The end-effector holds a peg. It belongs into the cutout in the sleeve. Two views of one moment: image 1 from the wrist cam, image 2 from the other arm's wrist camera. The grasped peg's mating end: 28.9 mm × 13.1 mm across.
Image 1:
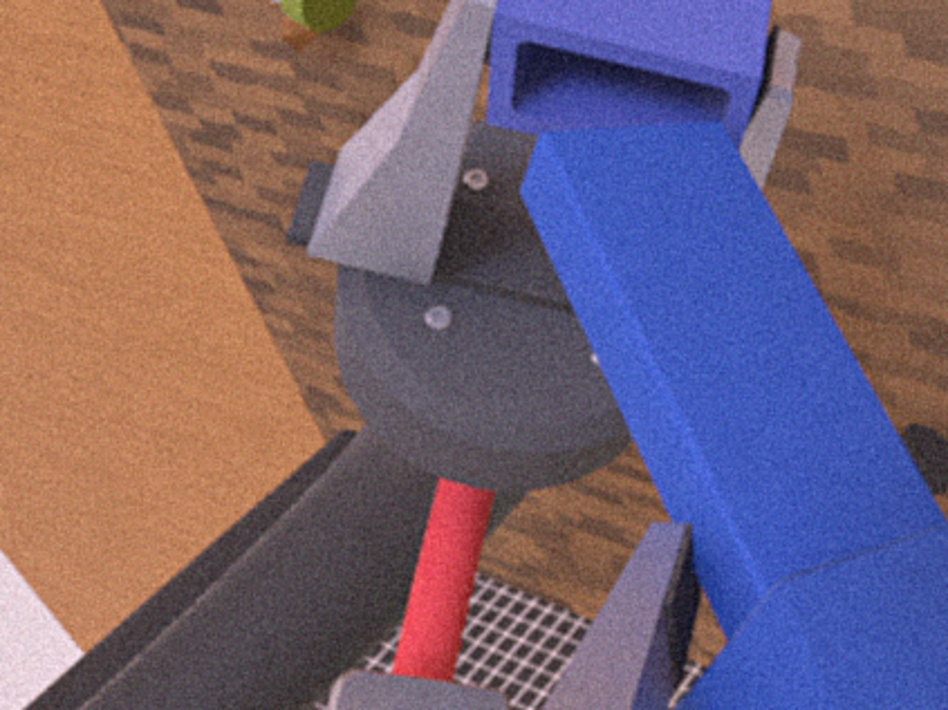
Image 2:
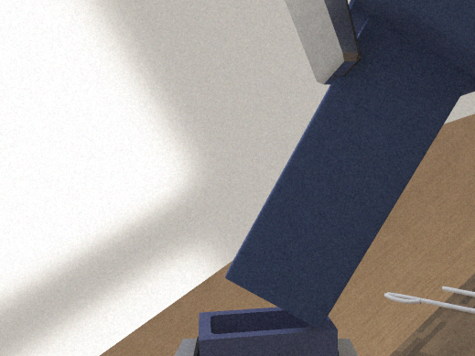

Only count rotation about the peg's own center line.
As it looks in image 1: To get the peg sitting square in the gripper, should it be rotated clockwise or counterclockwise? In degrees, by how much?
29 degrees counterclockwise
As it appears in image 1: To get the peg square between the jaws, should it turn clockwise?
no
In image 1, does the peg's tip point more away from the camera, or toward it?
away
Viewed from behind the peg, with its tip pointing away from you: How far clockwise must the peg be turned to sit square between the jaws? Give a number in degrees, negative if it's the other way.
-29
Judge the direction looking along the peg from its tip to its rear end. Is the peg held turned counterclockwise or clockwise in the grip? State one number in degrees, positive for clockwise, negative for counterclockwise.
-29
